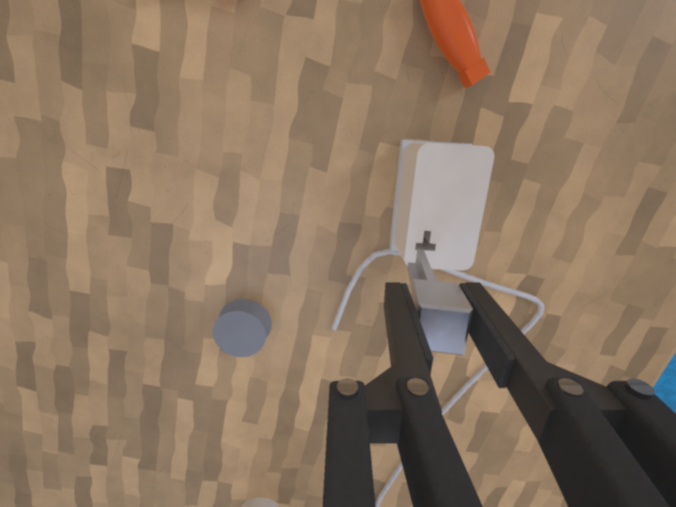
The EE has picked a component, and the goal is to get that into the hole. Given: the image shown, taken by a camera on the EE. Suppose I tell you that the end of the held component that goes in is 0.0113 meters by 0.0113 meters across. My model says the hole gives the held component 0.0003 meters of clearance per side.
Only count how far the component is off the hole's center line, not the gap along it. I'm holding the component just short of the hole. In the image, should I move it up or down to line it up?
up
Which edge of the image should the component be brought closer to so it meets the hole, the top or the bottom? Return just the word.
top
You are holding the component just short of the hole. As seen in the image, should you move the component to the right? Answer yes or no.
Yes
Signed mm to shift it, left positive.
-8 mm
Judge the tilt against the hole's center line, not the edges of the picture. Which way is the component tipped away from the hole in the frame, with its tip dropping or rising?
dropping
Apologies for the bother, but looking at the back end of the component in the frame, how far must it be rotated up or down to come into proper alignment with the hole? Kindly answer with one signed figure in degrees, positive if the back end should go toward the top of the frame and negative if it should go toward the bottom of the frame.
-4°
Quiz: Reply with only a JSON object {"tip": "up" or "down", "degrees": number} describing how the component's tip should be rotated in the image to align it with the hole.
{"tip": "up", "degrees": 4}
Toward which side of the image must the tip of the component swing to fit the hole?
Left
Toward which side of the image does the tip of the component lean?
Right
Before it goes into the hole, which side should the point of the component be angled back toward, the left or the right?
It should be angled back toward the left.
